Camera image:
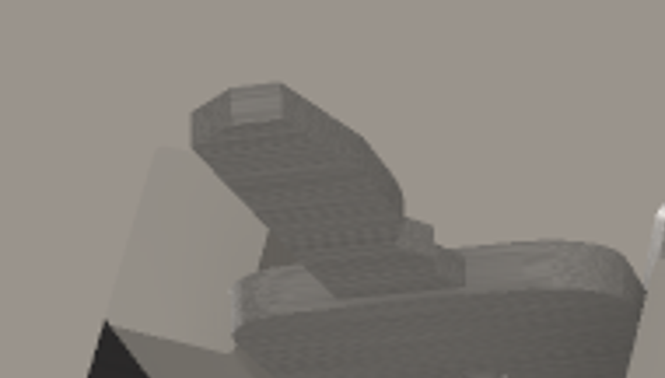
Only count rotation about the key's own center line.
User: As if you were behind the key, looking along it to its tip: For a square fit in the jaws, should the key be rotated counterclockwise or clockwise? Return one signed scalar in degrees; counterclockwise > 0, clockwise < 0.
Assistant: 18
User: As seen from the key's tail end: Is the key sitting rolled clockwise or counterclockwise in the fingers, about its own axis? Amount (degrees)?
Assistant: 18° clockwise
